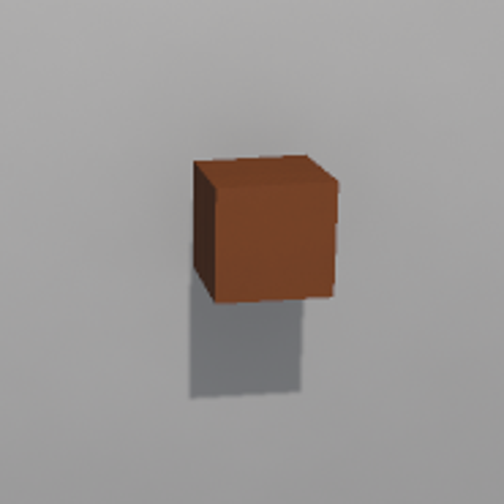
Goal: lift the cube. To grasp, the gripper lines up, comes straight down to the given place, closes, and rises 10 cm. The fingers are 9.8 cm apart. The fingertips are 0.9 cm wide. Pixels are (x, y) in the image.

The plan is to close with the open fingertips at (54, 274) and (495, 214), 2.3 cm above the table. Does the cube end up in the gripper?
Yes
